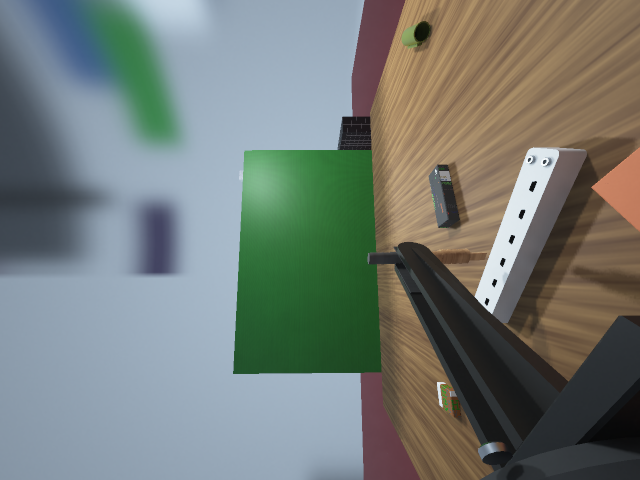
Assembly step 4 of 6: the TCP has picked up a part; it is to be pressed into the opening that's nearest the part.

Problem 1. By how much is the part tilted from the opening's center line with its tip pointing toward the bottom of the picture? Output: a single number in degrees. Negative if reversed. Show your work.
Tip at (484, 255)
50 mm back along its center line: (398, 257)
If it were straight, that would be at (398, 256)
The difference has a component of 1.7 px toward the bottom of the picture
At about 1.73 px/mm, that's 1.7 / 1.73 = 1.0 mm
Its tail end leans asin(1.0 / 50) = 1° that way, so its tip points toward the top of the picture
Answer: -1

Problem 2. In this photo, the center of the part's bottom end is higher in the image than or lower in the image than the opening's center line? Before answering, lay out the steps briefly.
Tip at (484, 255), opening at (502, 262)
Gap along the axis ≈ 9.8 mm
Pushed straight in, it lands at (501, 255)
Its miss has a component of 6.5 px toward the top of the picture
Scale that way ≈ 1.74 px/mm
Offset = 6.5 / 1.74 = 3.7 mm
Answer: Higher

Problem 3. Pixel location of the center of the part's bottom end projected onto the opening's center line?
(485, 262)

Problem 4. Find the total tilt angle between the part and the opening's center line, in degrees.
1
